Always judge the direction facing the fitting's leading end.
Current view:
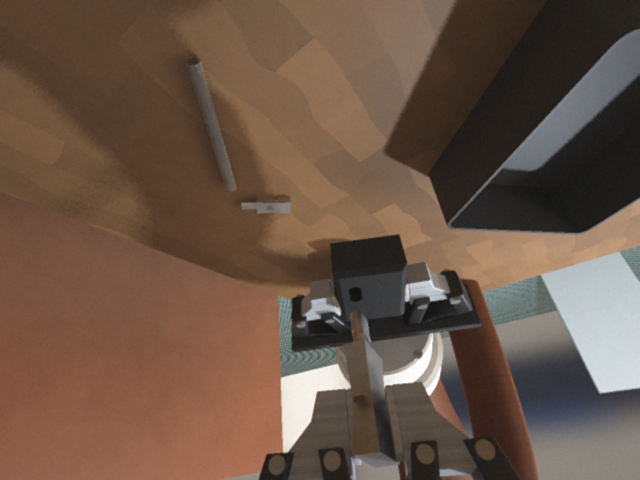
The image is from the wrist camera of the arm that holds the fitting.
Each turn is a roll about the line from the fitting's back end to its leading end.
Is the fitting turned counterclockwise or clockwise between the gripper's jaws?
Clockwise
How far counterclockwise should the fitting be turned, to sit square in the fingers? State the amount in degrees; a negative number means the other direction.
18
